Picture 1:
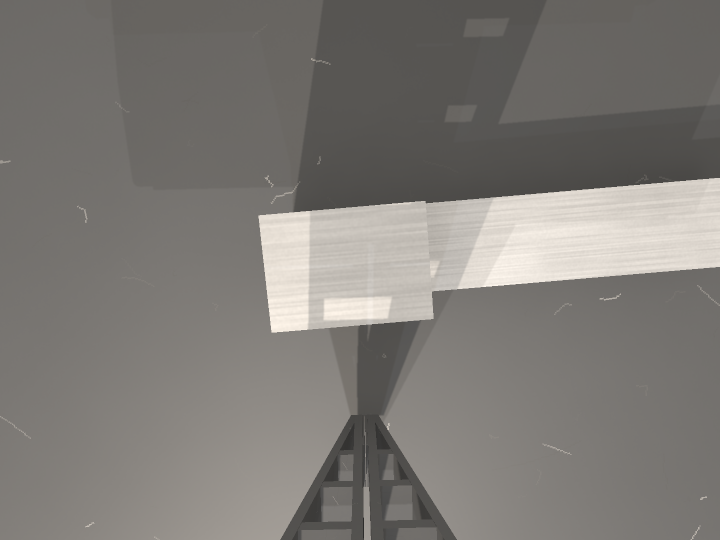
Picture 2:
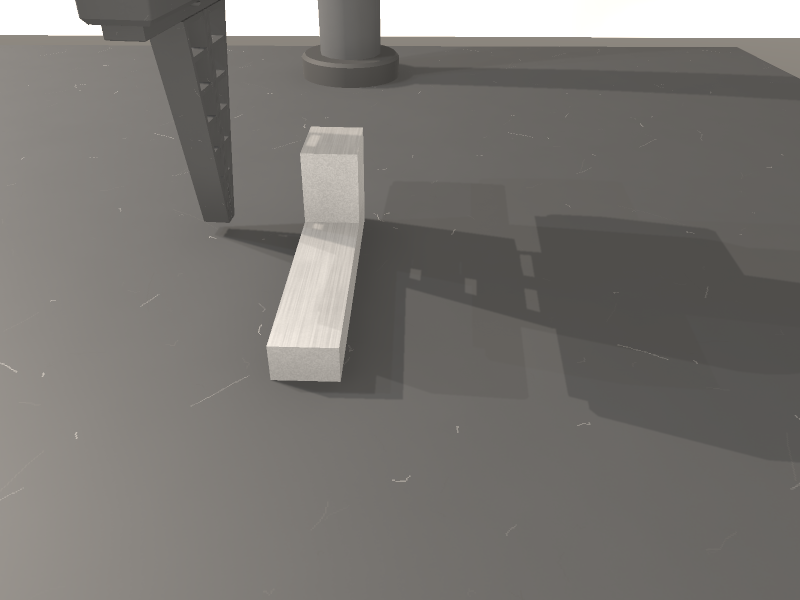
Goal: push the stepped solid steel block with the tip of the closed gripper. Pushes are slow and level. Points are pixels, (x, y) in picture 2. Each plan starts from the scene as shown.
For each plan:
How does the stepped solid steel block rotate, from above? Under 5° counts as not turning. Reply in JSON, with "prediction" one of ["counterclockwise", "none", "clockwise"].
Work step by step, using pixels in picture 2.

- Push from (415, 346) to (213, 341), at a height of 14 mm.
Center of mass: (329, 232)
Looking along the push, its line passes 85 mm left of the center of mass.
Pushing on the left turns it clockwise.
Answer: {"prediction": "clockwise"}

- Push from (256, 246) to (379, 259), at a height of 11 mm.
Center of mass: (329, 232)
Looking along the push, its line passes 9 mm right of the center of mass.
Pushing on the right turns it counterclockwise.
Answer: {"prediction": "counterclockwise"}
